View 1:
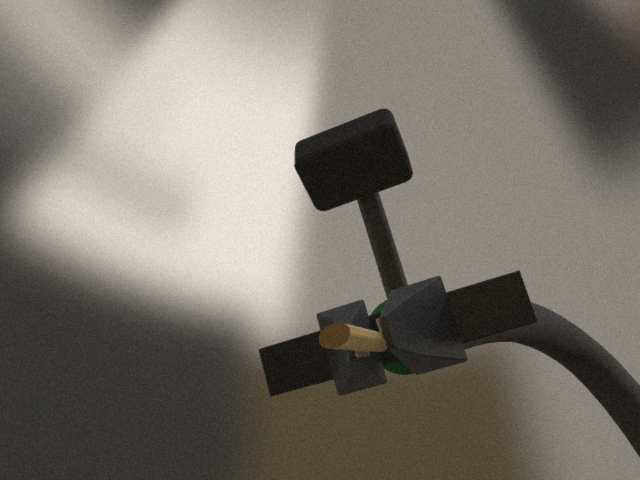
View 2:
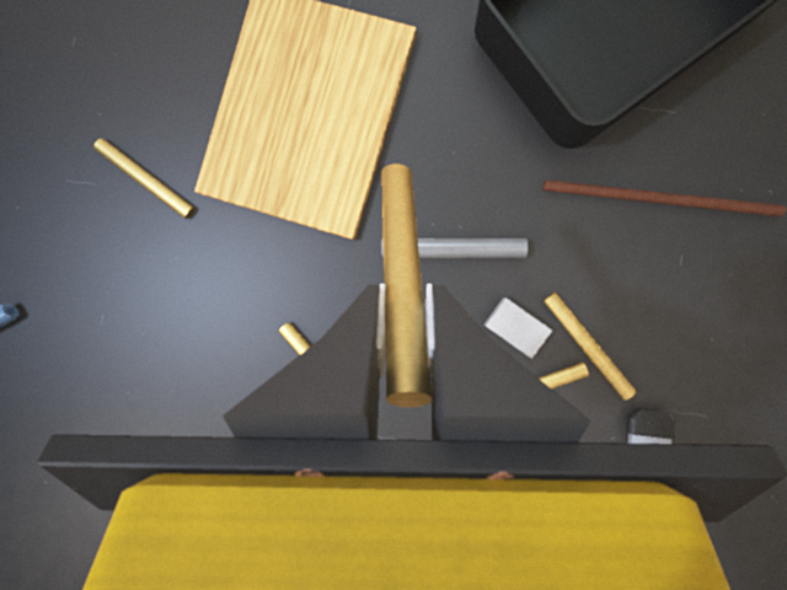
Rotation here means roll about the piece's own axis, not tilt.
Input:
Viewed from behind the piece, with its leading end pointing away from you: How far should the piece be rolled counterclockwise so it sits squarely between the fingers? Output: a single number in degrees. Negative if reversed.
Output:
9

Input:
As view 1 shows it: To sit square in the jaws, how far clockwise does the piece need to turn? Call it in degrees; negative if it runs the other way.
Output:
9

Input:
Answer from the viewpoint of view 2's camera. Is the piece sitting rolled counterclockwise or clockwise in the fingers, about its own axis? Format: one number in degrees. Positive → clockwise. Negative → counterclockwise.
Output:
9
